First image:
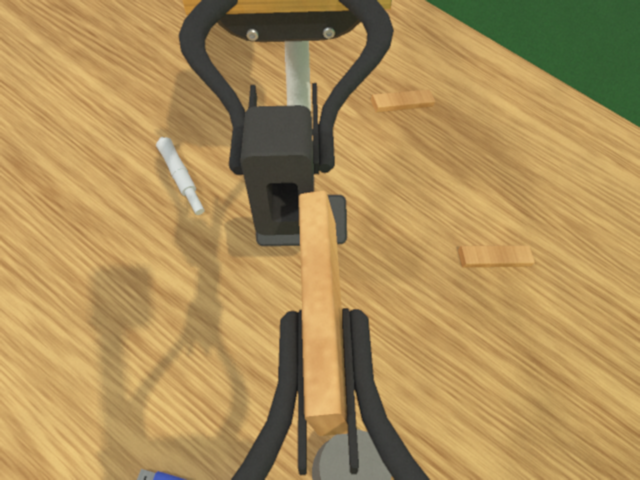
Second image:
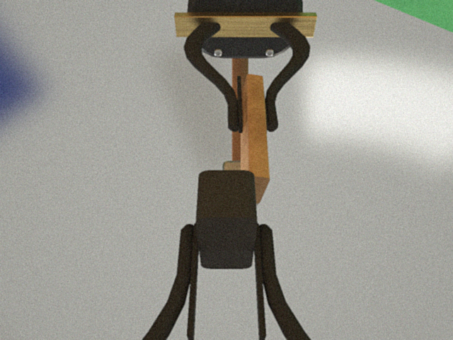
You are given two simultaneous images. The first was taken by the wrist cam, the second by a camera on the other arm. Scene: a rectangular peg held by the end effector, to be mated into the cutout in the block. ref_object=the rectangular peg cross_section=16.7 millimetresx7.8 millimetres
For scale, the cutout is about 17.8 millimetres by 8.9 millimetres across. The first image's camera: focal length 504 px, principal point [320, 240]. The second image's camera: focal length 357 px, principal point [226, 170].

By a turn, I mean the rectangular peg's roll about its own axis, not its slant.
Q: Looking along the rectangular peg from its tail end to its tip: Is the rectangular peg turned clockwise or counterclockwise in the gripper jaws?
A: counterclockwise
